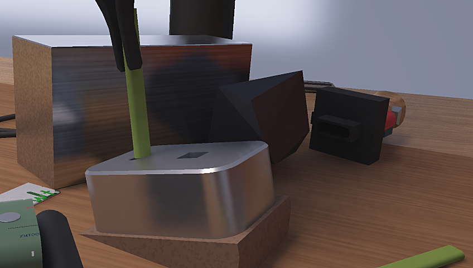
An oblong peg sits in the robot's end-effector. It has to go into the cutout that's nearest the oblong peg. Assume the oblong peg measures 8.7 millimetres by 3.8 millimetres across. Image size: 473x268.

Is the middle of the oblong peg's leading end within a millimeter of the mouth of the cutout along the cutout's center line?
yes

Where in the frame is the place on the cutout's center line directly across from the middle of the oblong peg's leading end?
(137, 156)

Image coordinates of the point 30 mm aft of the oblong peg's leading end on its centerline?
(135, 85)

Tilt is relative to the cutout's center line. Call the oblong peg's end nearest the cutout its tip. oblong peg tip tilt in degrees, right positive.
-4

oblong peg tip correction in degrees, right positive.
4

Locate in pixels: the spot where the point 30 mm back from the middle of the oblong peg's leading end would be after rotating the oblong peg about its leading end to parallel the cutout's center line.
(130, 86)

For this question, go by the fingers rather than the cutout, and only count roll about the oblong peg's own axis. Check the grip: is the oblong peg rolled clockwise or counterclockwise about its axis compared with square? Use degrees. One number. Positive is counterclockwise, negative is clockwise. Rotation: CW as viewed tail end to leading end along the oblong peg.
20

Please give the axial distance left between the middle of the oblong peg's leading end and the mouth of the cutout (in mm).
0.4 mm

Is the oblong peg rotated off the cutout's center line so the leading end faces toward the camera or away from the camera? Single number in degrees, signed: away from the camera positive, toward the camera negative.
2

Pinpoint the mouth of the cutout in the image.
(137, 157)

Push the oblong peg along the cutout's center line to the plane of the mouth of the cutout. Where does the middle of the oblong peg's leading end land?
(143, 156)

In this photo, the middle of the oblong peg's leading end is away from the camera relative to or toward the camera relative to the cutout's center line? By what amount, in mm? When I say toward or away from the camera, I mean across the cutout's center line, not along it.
Can't tell exactly from this view: somewhere between 9.0 mm toward and 1.0 mm away. A closer look or another angle would help.

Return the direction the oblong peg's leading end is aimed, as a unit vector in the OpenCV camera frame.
[0.07, 0.98, 0.19]

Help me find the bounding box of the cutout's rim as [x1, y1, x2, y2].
[128, 154, 146, 160]

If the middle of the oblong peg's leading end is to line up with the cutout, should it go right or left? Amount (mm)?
left, 2.2 mm

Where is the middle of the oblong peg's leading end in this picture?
(142, 155)
